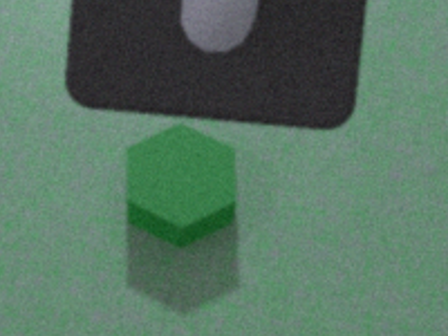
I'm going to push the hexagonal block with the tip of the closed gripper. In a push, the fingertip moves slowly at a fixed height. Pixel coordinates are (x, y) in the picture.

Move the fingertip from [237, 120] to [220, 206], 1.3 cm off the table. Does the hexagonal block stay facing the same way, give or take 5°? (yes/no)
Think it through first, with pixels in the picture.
In the picture, it goes mostly down.
The center of mass is at [180, 185].
The push's line passes right of the center of mass.
Pushing down, right of the center of mass, turns it clockwise.
Answer: no
